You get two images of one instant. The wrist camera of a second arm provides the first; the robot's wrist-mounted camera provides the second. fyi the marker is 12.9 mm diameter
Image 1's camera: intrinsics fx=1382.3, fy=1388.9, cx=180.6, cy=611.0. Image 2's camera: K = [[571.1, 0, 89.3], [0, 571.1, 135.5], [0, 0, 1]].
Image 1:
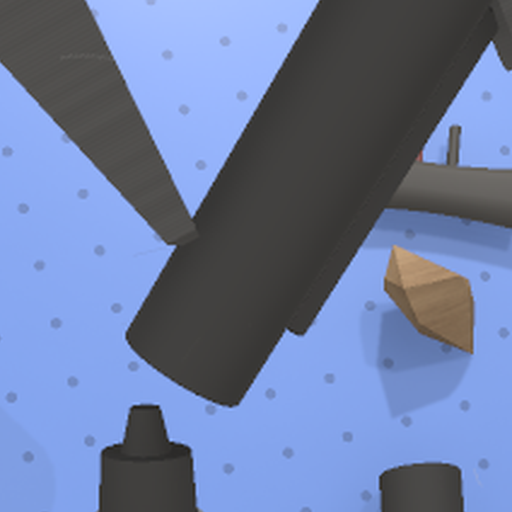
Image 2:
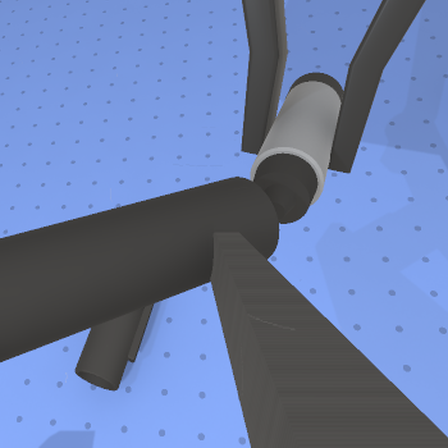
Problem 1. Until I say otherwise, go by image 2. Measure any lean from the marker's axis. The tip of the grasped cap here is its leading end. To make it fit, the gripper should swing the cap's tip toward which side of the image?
Left

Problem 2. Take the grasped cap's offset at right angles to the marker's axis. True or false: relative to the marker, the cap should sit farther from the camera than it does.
False

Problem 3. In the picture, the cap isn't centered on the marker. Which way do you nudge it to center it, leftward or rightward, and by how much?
Rightward, 4.5 mm
